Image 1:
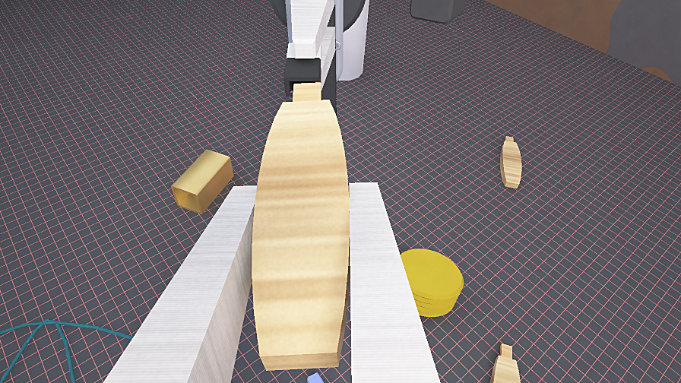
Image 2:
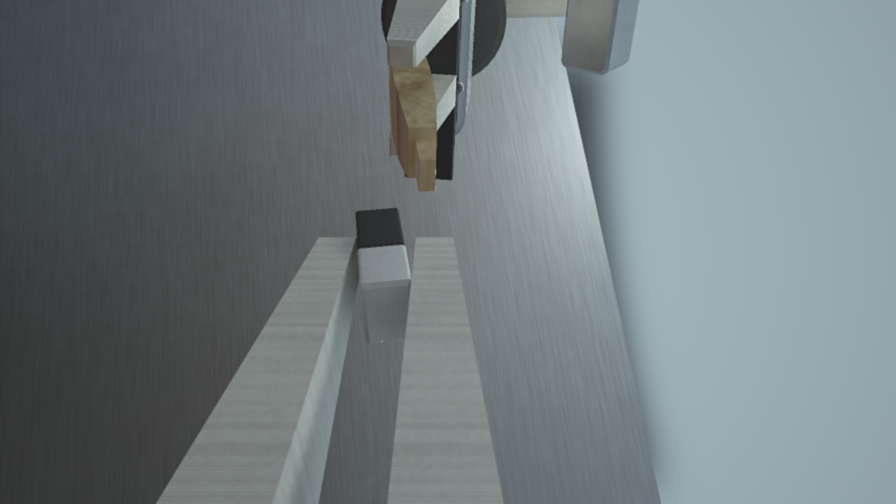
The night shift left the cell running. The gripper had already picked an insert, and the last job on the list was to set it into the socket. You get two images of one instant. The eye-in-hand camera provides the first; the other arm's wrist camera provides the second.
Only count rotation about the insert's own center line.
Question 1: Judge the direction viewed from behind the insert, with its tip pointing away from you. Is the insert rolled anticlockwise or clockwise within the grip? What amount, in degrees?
0 deg
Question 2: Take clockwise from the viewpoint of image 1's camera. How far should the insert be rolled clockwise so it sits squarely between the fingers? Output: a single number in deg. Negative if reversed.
0
